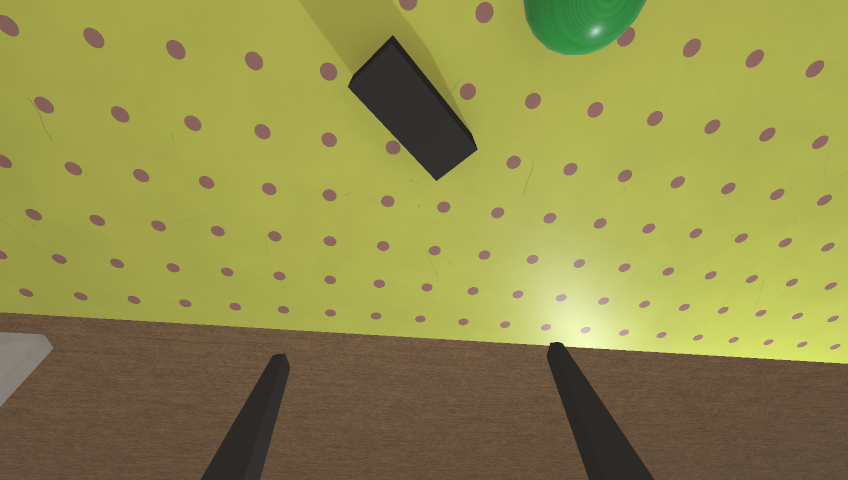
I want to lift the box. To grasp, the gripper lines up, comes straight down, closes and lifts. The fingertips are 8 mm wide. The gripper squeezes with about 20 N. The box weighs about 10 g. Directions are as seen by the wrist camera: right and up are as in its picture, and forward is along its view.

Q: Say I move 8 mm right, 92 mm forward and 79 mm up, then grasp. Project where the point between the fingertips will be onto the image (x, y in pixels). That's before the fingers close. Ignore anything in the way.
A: (435, 162)

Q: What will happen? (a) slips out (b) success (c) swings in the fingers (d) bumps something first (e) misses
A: a

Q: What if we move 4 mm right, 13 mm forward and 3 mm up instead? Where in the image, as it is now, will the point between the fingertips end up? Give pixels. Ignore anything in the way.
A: (429, 332)

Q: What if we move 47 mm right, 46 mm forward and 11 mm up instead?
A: (528, 297)

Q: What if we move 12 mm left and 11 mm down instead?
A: (380, 390)

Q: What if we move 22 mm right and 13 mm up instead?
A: (490, 313)

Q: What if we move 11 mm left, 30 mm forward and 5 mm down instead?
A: (392, 342)

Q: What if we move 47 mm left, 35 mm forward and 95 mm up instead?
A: (305, 93)

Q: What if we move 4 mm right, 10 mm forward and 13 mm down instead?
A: (431, 383)
